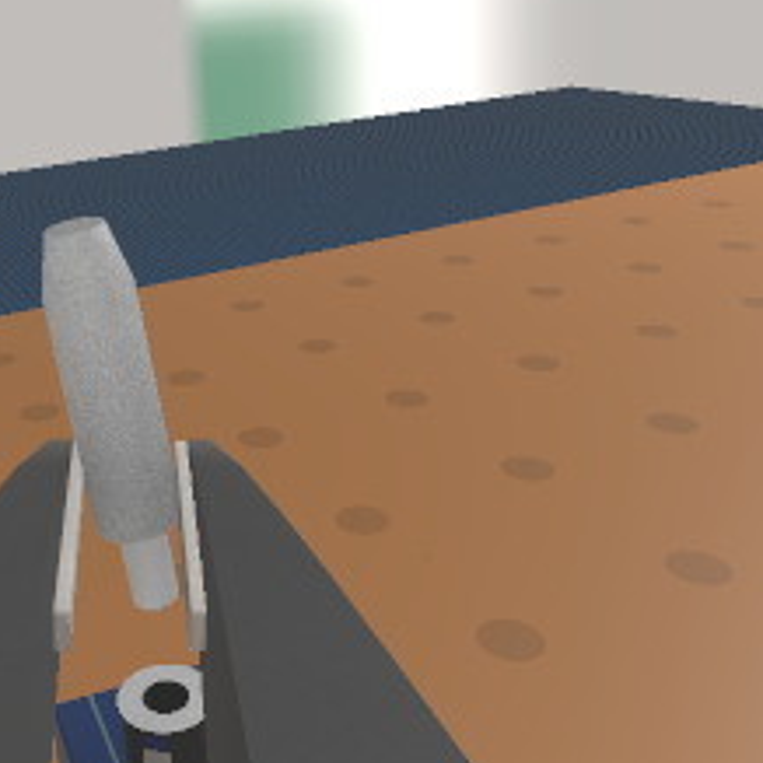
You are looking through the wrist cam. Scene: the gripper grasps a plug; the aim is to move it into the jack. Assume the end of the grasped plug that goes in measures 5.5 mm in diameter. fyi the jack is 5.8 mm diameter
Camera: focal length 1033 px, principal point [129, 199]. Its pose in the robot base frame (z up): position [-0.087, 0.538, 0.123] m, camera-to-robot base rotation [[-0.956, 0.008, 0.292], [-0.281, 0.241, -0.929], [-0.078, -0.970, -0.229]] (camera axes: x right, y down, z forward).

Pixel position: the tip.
[157, 600]
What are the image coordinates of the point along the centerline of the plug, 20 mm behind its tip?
[123, 447]
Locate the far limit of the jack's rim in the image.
[164, 680]
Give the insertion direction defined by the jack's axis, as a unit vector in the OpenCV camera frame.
[0.08, 0.97, 0.23]
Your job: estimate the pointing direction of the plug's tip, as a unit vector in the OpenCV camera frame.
[0.20, 0.95, 0.22]
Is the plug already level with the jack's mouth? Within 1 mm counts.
no
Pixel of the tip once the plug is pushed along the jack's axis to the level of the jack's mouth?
[165, 696]
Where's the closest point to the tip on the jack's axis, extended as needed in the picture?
[157, 601]
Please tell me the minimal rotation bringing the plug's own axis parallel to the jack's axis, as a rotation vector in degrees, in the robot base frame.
[2, -7, 0]
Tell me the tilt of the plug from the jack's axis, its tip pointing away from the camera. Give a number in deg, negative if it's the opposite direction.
0
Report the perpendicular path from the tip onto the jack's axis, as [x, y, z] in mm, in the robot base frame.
[-0.1, 0.1, 0.0]
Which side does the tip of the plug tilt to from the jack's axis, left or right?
right
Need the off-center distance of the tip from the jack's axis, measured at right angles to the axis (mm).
0
